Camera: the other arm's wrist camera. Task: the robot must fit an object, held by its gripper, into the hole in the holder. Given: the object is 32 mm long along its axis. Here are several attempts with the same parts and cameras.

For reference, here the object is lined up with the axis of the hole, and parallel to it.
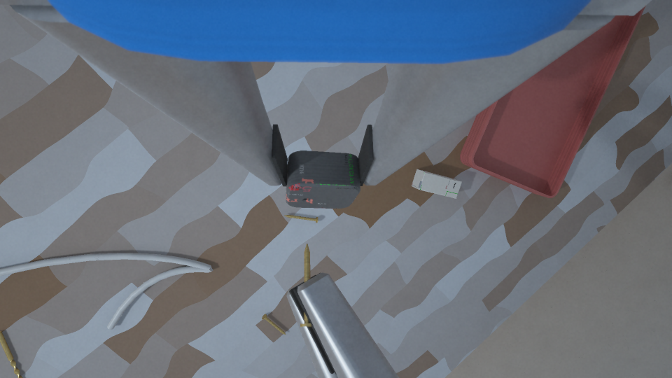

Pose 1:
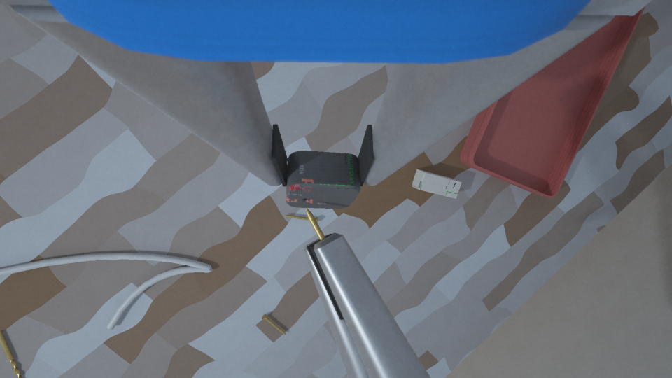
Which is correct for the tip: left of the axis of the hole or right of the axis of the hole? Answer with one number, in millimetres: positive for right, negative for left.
-0.5
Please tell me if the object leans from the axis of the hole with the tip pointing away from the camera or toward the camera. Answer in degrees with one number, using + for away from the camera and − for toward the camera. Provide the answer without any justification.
-22
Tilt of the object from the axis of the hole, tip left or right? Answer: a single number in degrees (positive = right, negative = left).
-28
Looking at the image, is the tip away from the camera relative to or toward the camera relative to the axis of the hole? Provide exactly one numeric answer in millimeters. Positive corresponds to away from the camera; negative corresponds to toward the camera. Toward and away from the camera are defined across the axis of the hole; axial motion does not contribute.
-0.9
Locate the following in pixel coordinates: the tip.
(305, 207)

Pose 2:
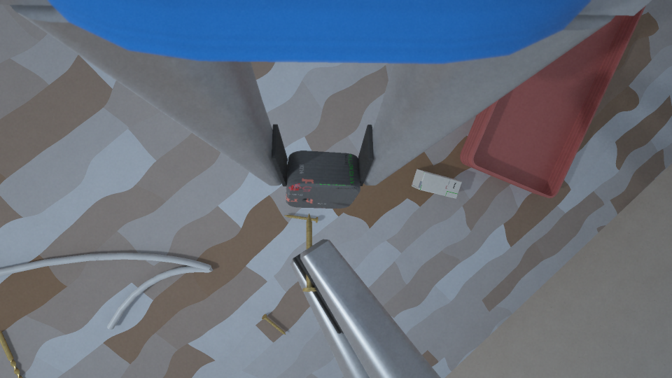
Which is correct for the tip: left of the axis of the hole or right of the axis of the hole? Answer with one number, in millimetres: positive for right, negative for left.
0.9
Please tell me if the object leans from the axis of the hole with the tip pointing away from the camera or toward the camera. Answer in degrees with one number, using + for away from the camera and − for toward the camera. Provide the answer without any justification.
0
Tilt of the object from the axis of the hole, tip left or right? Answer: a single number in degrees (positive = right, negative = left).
0
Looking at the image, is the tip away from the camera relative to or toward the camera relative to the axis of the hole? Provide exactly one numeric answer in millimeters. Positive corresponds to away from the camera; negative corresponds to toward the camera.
-0.8
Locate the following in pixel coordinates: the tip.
(309, 213)

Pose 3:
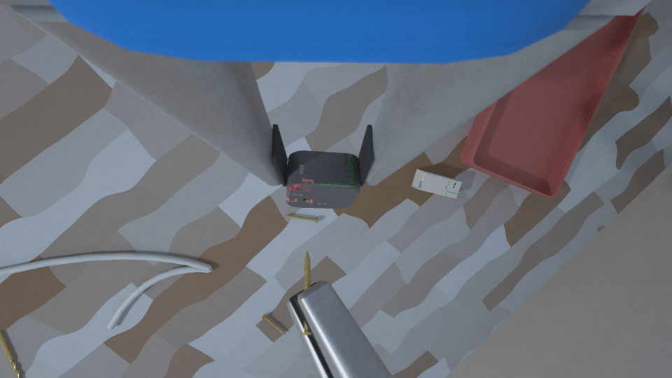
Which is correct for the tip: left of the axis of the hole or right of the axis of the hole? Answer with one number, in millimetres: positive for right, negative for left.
0.0
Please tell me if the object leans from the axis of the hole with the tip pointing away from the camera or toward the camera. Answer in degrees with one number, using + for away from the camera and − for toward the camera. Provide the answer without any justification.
0
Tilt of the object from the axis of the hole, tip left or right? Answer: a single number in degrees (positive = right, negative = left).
0
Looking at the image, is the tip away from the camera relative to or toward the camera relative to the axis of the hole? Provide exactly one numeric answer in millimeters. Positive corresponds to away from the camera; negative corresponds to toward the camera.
0.0
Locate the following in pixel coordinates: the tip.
(307, 250)

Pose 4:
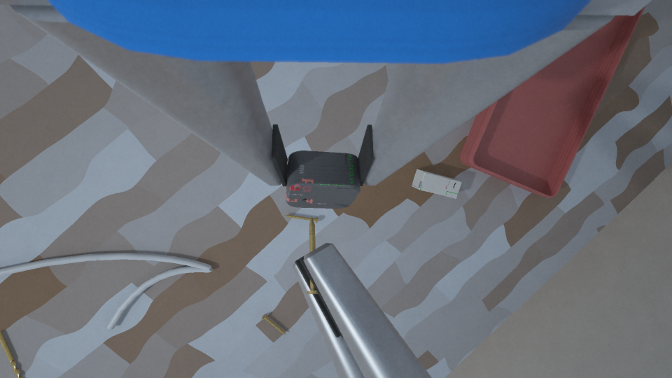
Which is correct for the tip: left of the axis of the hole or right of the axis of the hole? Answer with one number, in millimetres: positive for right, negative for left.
2.1
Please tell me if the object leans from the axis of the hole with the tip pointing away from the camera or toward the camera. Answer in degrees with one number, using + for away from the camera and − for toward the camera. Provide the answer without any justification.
-3
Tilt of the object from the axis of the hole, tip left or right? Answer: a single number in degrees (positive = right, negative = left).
-1
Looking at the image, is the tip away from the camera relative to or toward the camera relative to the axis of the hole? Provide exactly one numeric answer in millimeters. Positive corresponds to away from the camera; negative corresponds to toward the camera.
0.8
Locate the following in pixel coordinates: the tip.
(311, 216)

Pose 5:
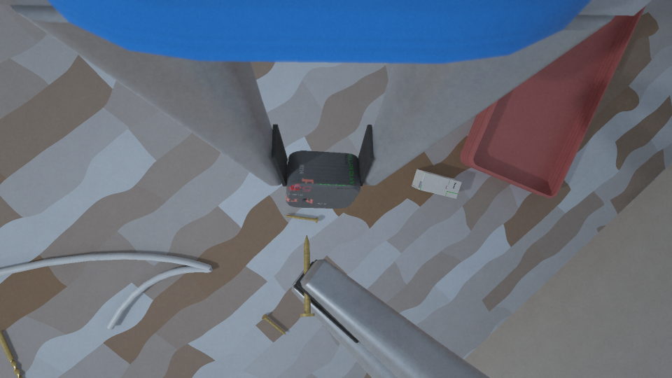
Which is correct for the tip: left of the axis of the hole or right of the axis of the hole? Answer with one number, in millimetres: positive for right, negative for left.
-0.2
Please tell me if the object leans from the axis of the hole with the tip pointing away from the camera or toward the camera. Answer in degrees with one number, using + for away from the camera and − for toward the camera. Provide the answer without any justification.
0
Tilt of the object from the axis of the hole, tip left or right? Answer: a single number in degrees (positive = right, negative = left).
0
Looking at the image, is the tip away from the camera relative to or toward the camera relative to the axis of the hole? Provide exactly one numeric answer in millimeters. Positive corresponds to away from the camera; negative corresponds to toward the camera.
0.1
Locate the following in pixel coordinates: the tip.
(306, 235)

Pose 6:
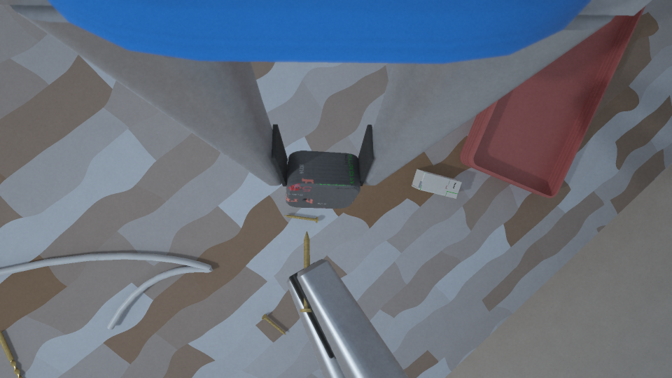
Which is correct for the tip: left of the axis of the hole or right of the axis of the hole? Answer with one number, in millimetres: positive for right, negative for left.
-0.1
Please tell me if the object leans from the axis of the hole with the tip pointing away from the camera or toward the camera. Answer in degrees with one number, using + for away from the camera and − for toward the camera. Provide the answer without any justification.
0
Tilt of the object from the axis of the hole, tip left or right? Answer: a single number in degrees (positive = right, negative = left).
0
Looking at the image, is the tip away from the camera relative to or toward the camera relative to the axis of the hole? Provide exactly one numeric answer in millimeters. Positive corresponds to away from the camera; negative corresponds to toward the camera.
-0.1
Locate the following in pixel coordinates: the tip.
(306, 231)

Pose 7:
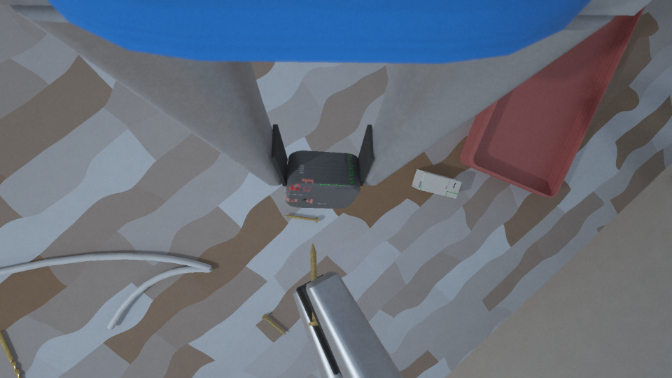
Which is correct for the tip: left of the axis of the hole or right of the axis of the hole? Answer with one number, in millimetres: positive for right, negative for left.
2.4
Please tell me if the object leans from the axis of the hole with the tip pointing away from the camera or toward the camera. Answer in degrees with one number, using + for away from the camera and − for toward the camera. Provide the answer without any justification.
4
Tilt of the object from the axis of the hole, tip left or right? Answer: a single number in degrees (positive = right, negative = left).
-1
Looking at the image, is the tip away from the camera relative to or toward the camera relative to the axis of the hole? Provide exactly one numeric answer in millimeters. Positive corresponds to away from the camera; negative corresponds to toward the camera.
0.8
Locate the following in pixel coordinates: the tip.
(312, 243)
